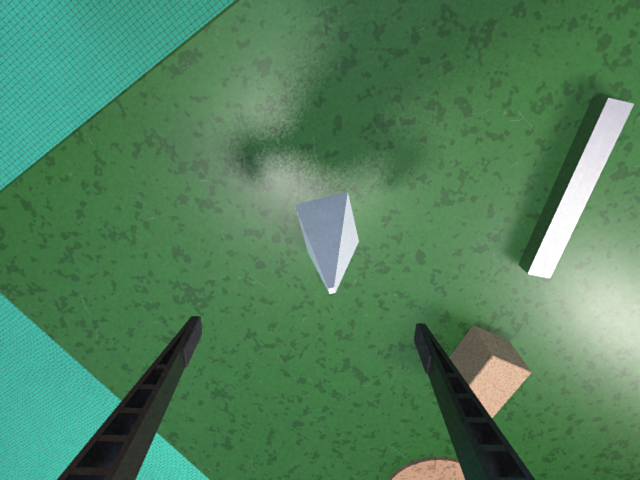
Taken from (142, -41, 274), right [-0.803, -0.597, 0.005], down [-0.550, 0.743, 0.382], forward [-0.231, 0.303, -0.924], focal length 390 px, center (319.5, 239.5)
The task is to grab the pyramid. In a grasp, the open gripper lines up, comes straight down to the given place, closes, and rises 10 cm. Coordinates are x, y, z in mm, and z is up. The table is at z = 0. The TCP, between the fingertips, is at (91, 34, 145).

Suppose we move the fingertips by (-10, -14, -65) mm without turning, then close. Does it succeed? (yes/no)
no

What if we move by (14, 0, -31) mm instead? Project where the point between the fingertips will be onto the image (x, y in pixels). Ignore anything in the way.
(286, 274)

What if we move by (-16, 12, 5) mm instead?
(323, 375)

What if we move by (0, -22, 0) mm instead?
(342, 289)

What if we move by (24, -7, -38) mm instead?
(276, 244)
